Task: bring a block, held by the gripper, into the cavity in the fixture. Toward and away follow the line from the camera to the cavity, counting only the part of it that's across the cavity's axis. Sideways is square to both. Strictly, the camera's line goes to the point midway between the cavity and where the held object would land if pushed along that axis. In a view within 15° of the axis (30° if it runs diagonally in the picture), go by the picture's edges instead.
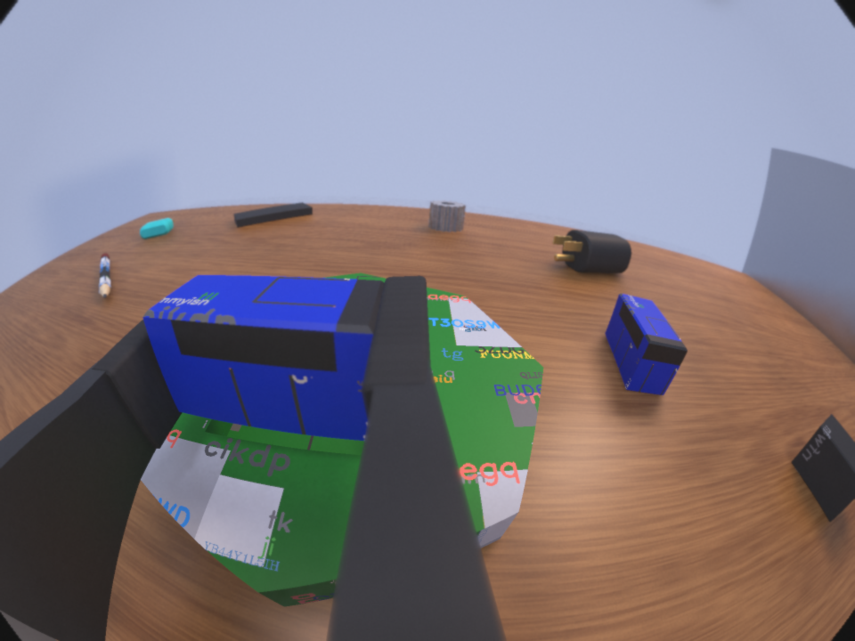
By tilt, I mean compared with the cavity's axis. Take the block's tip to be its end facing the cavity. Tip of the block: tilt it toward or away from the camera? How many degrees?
Away, 2°
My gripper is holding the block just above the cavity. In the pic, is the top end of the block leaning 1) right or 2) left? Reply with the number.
1
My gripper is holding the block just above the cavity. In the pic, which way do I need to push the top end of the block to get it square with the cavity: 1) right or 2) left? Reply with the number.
2
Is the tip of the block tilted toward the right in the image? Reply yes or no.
no
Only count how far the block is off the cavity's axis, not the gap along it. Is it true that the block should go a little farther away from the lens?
Yes
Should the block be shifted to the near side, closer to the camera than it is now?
No
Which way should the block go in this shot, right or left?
It should go right.
